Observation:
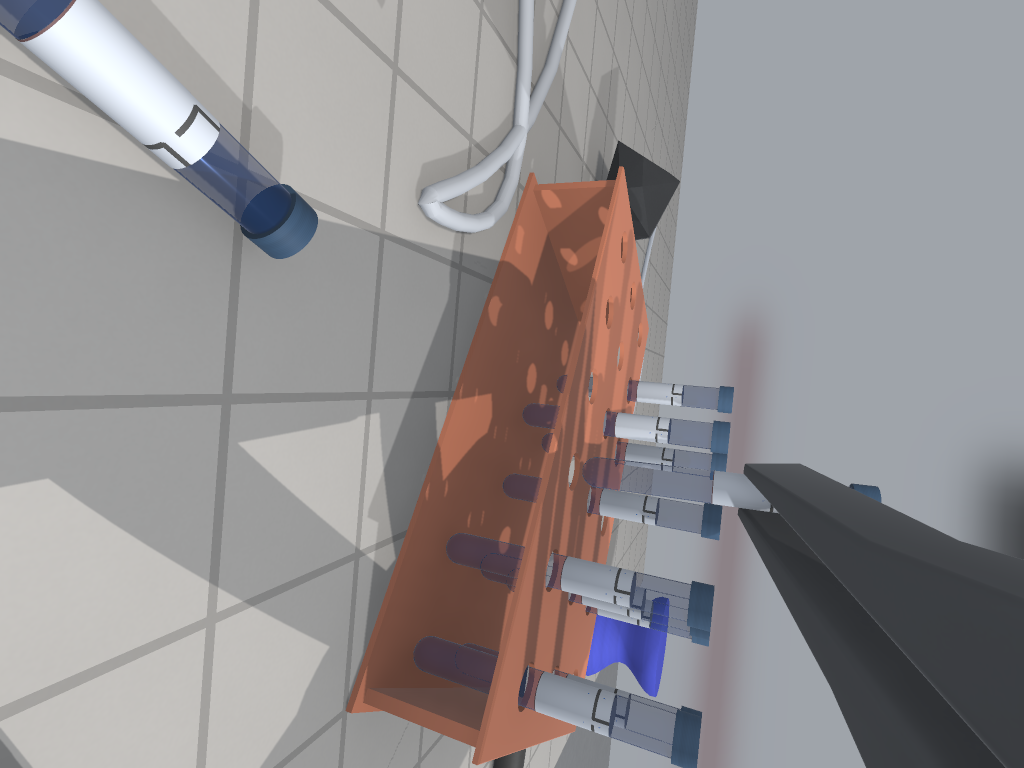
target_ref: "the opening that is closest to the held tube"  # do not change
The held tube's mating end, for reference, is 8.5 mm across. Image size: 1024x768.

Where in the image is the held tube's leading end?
(583, 470)
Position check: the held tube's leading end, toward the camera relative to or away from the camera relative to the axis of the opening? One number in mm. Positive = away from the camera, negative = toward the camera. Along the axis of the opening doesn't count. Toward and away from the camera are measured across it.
2.7
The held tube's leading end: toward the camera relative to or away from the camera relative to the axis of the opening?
Away
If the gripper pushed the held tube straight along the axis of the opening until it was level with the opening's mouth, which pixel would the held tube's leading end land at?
(577, 469)
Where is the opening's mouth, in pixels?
(574, 471)
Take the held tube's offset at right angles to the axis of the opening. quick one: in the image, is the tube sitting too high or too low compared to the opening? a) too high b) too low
a
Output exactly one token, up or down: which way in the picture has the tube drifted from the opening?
up
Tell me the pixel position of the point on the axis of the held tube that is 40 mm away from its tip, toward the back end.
(734, 489)
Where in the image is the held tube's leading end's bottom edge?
(582, 477)
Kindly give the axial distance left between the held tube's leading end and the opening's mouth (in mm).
1.7 mm
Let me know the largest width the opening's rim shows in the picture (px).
39 px
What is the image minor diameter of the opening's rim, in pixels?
10 px
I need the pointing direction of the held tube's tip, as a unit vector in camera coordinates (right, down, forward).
[-0.92, -0.06, 0.39]
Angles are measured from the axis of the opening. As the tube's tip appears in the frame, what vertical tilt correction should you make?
Tip tilted up
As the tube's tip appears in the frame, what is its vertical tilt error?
Tip tilted down
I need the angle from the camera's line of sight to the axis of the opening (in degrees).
75.1 degrees
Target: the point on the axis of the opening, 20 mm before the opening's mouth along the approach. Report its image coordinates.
(646, 482)
